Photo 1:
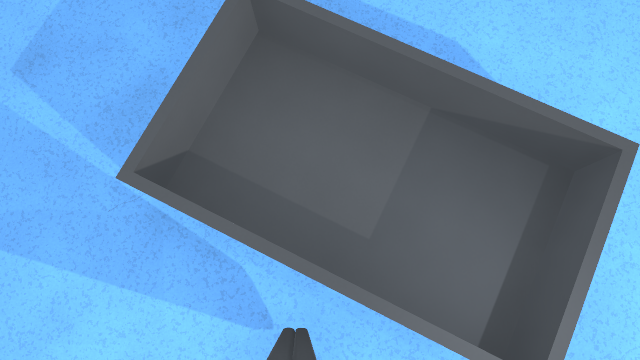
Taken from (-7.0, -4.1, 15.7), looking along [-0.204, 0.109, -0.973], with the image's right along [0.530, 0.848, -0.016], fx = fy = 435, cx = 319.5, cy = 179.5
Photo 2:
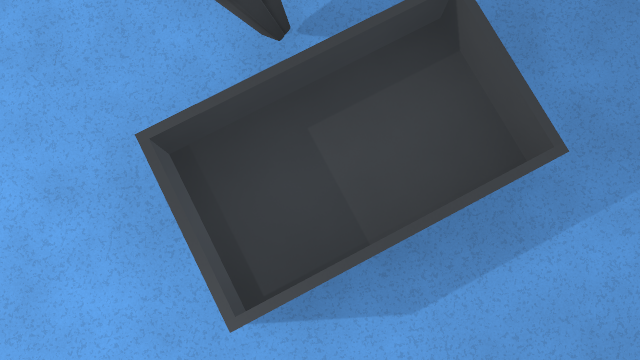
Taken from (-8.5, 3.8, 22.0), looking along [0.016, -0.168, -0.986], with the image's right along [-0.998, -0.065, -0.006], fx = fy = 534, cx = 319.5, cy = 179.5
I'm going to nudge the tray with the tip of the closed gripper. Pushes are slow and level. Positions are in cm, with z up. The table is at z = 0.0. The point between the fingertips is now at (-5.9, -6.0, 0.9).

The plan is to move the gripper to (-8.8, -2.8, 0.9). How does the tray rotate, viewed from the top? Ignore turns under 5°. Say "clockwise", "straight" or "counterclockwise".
clockwise
